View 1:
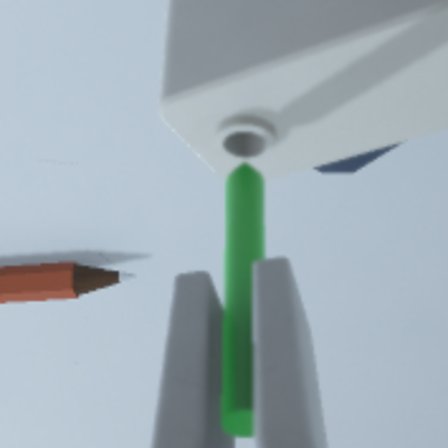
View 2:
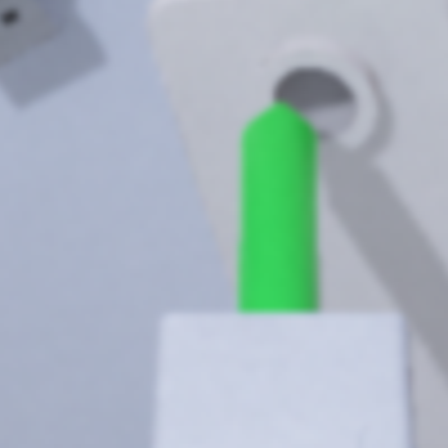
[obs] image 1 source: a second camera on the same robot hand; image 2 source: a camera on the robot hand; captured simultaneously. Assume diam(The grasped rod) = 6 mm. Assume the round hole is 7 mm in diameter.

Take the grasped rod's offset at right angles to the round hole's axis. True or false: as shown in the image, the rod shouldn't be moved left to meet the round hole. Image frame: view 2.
True
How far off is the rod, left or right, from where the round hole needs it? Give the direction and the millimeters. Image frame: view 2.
2.4 mm left
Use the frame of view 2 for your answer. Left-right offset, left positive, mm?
2.4 mm
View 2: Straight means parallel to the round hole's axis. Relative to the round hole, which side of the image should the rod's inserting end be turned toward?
Right
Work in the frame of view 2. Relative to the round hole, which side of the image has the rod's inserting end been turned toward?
Left
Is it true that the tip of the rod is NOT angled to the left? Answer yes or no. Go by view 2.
no
